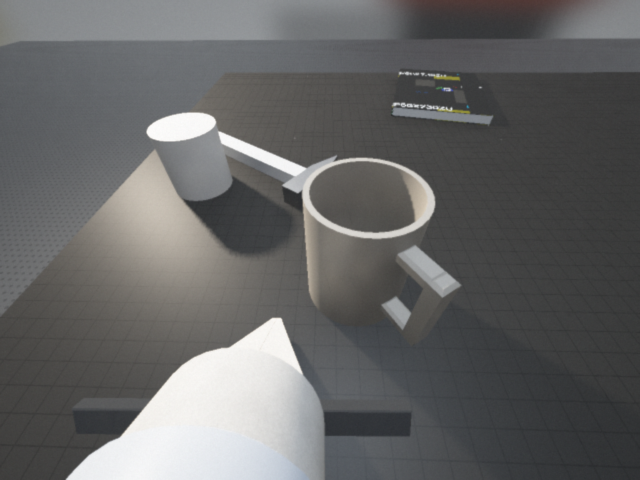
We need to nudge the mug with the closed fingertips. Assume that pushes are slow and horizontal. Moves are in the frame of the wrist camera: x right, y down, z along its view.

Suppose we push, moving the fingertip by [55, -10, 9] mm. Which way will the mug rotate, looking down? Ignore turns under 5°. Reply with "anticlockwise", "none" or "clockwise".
anticlockwise

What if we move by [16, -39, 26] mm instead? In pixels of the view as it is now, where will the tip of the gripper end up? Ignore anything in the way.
[303, 261]

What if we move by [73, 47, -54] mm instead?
[416, 460]

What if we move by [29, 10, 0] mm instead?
[320, 337]
